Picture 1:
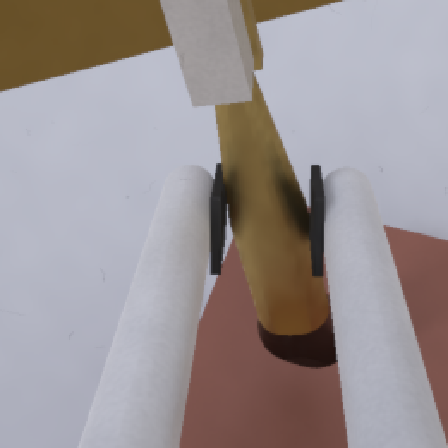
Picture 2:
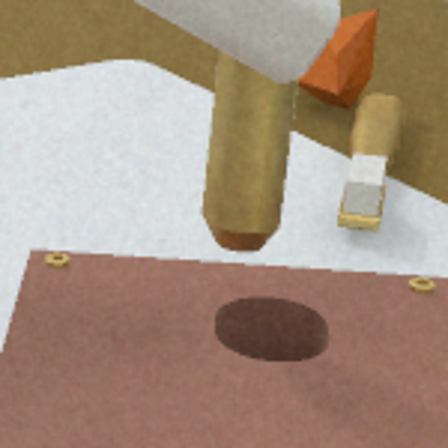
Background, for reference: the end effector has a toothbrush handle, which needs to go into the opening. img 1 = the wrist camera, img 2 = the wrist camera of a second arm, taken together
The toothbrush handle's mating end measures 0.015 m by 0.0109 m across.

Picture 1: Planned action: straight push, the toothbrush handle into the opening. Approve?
No. Swing the toothbrush handle's upper end 7° to the right and 4° nearer to the camera, pivoting on its bottom. Twist it 17° clockwise, as seen from its upper end. Shift the toothbrush handle 6.5 mm further from the camera. Then slide it straight in.
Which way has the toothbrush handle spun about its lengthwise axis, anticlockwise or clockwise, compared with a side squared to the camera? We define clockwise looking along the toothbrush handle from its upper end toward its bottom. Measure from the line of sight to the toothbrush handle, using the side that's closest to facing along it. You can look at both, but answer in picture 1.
clockwise
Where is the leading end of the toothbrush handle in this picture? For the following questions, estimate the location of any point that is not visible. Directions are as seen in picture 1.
[296, 320]
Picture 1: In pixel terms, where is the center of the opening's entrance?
[305, 326]
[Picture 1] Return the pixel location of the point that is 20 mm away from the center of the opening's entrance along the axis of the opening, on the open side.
[304, 279]
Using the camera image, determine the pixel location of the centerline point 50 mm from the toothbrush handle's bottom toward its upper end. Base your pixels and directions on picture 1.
[254, 161]
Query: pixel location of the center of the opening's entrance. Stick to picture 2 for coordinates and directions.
[271, 328]
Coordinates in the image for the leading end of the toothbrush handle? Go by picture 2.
[237, 243]
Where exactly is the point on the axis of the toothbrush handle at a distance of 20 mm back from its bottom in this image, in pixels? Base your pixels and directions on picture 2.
[251, 120]
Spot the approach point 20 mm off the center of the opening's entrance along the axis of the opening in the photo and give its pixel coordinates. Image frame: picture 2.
[284, 216]
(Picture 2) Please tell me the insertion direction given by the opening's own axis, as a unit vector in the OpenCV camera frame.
[0.00, 0.89, 0.46]
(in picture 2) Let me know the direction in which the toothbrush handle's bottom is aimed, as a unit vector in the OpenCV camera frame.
[-0.05, 0.94, 0.33]
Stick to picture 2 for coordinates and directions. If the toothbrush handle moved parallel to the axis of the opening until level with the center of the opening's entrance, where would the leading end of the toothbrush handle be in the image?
[229, 325]
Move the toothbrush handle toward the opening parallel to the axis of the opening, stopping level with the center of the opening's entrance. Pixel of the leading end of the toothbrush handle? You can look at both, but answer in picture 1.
[297, 353]
